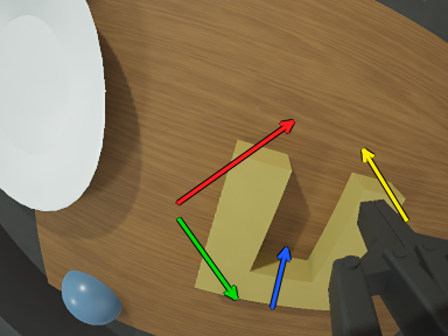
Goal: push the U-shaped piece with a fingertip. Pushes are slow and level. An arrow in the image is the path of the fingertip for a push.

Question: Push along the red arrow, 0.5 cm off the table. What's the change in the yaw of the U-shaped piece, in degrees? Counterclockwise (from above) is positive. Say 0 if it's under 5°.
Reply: -22
